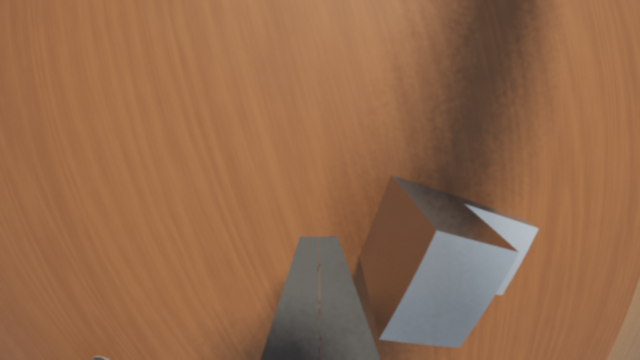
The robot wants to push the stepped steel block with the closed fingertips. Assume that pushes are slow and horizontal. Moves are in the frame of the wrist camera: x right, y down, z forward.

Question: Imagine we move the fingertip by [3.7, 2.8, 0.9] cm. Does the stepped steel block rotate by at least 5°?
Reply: Yes.

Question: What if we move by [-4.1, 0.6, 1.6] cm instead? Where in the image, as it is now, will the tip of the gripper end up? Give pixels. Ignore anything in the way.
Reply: [230, 248]

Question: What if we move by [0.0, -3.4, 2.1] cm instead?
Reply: [318, 164]
